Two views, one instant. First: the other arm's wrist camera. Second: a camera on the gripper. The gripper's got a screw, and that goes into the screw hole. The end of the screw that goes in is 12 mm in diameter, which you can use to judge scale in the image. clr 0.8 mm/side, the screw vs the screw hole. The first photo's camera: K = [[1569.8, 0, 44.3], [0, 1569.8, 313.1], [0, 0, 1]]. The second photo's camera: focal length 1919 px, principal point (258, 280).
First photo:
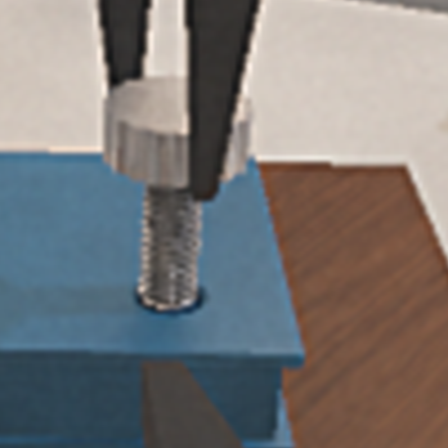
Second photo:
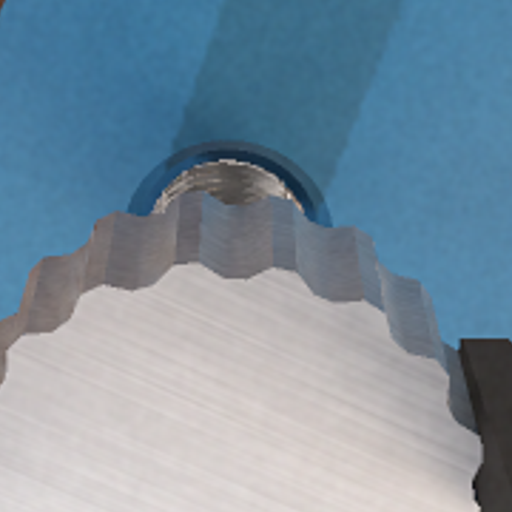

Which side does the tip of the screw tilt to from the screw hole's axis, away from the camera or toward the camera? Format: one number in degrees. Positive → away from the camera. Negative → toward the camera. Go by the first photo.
0
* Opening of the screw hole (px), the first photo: (170, 295)
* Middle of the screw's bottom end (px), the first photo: (167, 295)
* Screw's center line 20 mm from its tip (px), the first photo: (172, 209)
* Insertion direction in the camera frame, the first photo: [-0.02, 0.86, 0.52]
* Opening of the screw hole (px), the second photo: (228, 240)
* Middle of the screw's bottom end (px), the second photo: (227, 232)
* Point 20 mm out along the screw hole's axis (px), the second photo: (223, 351)
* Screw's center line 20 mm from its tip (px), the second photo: (224, 340)
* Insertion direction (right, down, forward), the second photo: [0.00, -0.38, 0.93]
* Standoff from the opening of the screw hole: 0.2 mm
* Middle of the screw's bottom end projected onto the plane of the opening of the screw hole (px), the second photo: (227, 231)
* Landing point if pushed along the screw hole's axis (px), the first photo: (167, 296)
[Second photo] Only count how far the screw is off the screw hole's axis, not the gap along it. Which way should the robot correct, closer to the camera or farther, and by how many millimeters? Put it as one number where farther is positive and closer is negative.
+0.7 mm
